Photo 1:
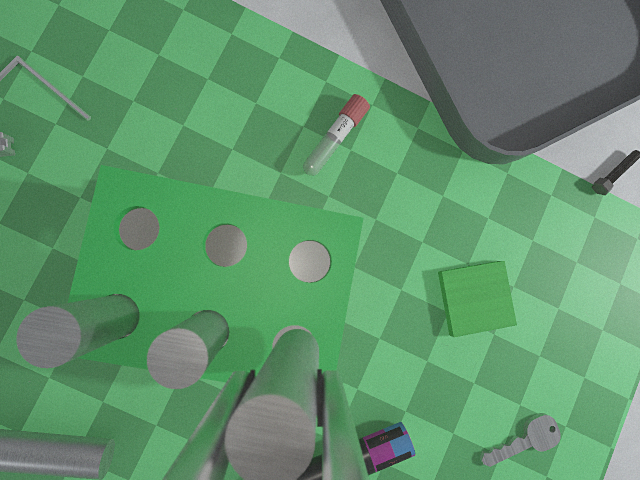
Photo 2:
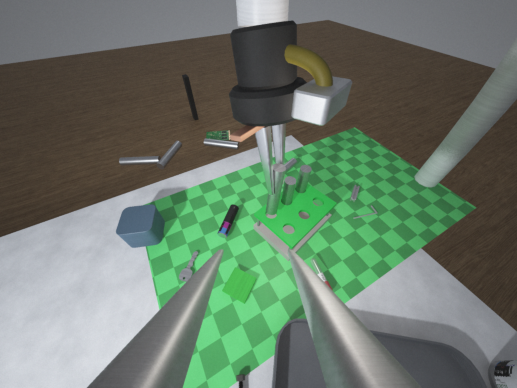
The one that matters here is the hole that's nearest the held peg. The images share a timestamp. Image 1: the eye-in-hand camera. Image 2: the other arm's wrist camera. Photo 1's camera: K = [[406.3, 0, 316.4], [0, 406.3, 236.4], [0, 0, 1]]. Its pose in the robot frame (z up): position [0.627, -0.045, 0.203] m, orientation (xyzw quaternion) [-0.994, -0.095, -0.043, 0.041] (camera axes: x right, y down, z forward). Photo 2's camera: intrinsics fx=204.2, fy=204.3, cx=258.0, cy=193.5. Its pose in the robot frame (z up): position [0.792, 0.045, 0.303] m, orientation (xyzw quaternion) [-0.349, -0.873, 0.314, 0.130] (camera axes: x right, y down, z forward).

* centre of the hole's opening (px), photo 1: (294, 347)
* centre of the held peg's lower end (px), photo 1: (297, 351)
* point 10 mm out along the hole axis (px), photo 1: (295, 352)
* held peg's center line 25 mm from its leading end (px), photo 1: (292, 365)
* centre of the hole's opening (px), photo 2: (271, 213)
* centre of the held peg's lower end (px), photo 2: (271, 210)
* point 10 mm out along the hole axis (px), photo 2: (271, 210)
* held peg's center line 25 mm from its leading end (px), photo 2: (273, 200)
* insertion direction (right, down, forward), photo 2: [-0.01, 0.64, 0.77]
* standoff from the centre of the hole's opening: 0.010 m
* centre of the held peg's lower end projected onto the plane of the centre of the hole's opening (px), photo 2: (271, 214)
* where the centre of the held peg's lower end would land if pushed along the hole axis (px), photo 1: (296, 346)
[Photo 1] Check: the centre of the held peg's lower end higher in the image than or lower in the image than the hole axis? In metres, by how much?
0.000 m
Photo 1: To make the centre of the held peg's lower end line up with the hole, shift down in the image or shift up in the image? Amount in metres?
0.000 m
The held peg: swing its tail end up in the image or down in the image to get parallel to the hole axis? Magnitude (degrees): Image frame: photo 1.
0°
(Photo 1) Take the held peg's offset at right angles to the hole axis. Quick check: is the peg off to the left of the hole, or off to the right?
It's off to the right.
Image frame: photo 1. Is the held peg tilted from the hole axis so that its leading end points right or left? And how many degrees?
6° right
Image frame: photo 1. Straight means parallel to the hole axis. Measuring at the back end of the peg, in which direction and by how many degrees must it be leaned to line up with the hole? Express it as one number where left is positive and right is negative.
-6°
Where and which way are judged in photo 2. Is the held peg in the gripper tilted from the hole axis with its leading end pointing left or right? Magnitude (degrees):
3° left
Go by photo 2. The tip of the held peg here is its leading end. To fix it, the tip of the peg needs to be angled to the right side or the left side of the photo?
It needs to be angled to the right side.
